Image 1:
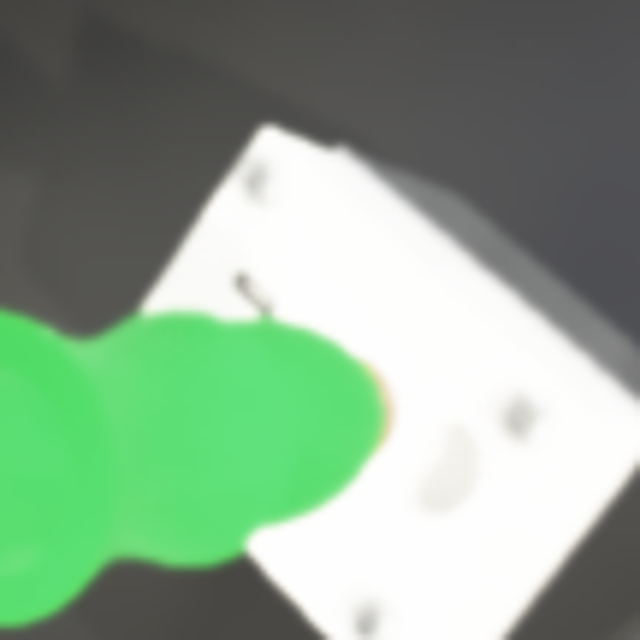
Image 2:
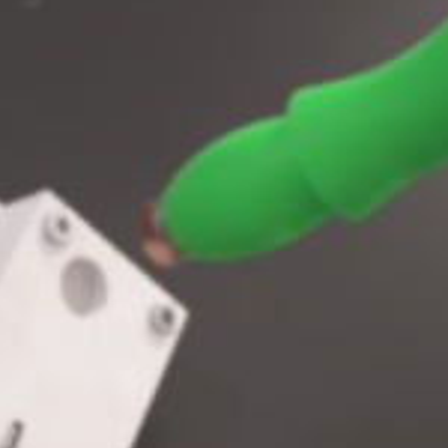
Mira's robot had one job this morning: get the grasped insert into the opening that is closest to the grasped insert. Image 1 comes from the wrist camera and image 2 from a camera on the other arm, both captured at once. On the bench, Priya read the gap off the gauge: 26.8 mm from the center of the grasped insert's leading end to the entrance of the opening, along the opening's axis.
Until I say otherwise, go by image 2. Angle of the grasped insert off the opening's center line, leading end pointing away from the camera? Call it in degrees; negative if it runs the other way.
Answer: -12
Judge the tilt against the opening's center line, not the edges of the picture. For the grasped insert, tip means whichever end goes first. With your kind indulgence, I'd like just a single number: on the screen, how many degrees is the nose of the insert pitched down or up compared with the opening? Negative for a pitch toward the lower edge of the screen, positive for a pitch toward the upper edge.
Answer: -8°
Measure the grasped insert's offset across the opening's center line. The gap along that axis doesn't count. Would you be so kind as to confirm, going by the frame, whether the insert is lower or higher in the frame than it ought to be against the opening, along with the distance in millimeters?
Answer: Higher, 6 mm
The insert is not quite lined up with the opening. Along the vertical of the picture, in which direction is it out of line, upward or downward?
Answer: Upward
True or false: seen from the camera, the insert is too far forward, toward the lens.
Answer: True
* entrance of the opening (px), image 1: [436, 466]
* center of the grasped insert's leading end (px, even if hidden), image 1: [348, 409]
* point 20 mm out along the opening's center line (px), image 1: [341, 451]
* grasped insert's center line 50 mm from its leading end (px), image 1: [84, 452]
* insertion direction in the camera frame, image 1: [0.45, 0.00, 0.89]
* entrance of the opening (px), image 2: [84, 287]
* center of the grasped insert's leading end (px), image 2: [159, 235]
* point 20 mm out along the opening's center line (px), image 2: [152, 269]
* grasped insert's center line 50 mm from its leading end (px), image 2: [420, 111]
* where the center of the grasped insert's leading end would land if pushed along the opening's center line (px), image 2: [66, 262]
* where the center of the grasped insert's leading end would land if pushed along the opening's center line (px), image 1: [475, 434]
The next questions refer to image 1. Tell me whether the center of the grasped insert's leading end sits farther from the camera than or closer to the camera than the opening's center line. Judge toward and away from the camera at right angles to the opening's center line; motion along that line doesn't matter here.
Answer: closer
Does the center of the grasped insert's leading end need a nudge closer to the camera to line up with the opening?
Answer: no
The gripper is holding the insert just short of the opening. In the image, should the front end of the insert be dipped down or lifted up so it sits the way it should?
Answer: down
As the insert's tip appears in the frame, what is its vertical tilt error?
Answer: Tip tilted up
